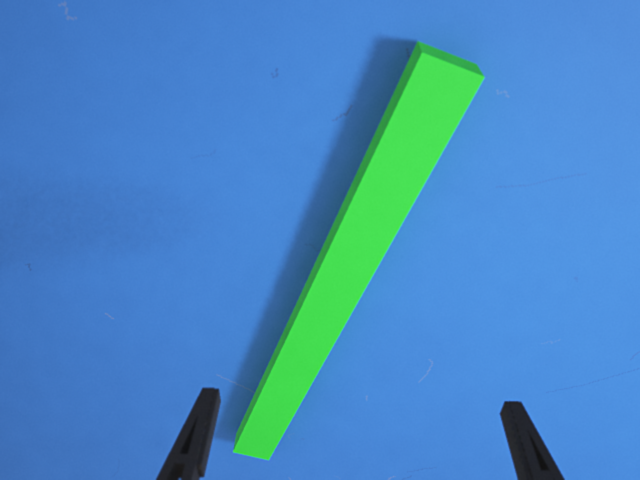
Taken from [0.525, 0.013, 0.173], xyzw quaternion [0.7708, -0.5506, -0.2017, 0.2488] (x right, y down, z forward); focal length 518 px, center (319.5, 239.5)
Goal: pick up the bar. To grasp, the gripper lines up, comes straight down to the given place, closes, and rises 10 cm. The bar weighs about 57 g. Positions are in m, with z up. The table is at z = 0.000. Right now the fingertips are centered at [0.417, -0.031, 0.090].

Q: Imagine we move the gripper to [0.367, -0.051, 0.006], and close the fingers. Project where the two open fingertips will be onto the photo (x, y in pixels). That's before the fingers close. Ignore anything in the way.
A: [276, 311] and [439, 318]

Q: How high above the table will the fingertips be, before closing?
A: 0.006 m

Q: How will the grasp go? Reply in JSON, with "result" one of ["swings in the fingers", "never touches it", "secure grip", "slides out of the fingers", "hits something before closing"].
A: {"result": "secure grip"}

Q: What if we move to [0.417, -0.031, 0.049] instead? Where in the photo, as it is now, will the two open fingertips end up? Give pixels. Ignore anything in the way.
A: [244, 287] and [470, 296]

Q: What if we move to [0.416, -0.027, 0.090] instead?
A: [204, 394] and [485, 407]

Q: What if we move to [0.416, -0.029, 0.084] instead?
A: [219, 376] and [489, 388]

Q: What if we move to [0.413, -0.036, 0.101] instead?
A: [229, 444] and [521, 457]
